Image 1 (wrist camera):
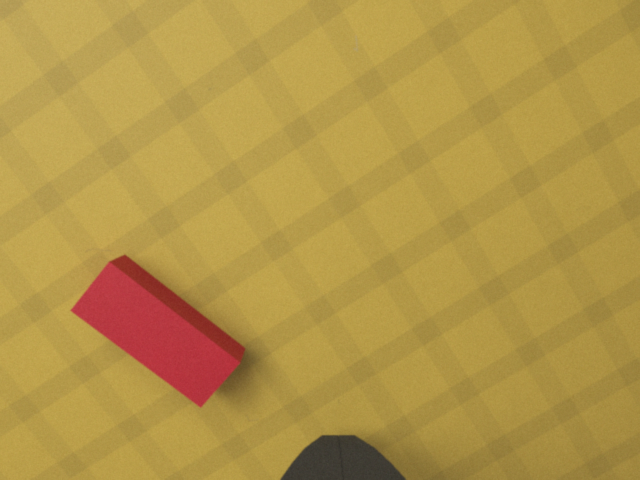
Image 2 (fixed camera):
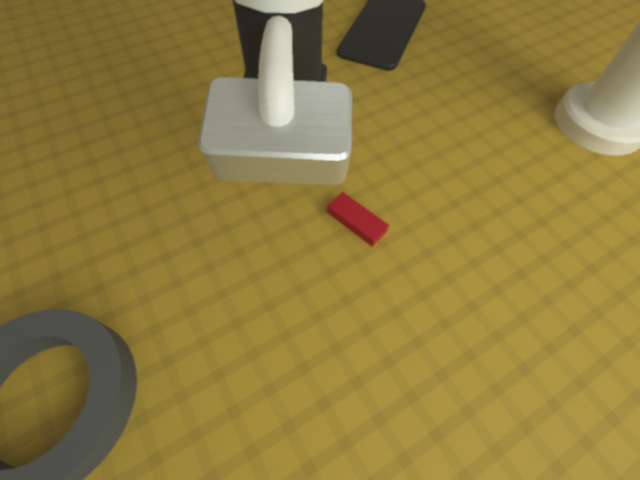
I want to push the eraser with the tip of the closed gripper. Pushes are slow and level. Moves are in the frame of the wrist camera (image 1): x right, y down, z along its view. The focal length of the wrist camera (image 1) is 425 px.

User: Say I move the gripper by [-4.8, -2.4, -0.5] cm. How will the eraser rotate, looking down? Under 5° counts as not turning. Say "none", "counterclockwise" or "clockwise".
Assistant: clockwise

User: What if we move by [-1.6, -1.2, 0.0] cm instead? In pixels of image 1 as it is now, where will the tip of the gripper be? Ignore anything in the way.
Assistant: [294, 404]
